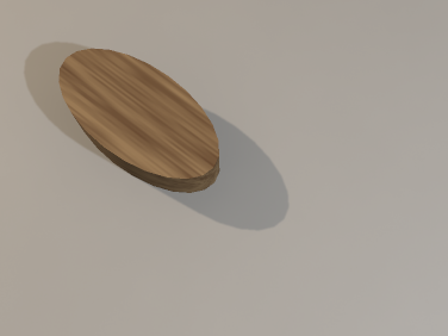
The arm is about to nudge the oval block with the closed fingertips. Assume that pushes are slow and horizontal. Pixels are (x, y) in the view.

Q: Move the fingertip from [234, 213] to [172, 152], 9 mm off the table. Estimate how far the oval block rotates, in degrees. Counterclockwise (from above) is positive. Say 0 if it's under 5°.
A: 0
